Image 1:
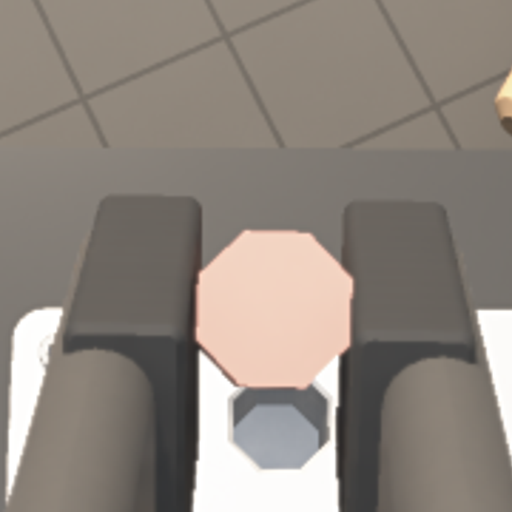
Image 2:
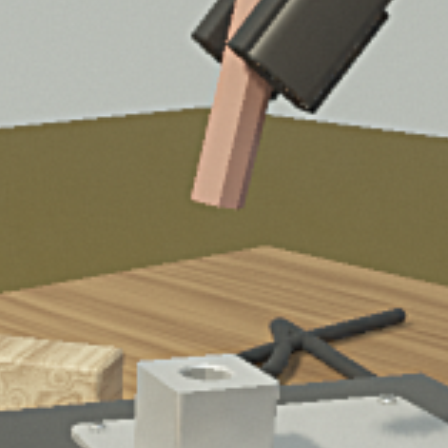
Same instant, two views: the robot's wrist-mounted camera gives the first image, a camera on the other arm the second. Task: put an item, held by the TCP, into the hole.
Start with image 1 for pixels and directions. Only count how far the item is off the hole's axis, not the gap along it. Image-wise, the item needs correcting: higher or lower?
Lower

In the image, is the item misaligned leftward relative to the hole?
Yes

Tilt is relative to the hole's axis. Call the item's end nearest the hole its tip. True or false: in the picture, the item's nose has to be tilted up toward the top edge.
False

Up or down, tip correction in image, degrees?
Down 10.7°
